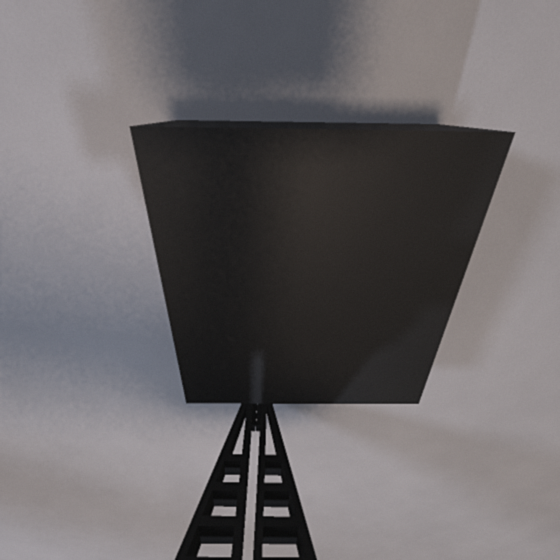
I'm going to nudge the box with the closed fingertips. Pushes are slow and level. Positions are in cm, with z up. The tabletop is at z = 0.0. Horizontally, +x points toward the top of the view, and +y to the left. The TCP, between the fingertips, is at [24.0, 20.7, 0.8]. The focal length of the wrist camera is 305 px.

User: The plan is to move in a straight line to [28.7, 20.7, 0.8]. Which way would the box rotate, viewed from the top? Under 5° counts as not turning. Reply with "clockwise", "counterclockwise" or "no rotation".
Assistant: clockwise

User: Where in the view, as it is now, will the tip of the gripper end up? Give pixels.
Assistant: [251, 316]

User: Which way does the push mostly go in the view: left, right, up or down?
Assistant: up

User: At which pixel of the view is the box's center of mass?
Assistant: [305, 270]

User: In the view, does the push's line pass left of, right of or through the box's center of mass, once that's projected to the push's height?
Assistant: Left of it
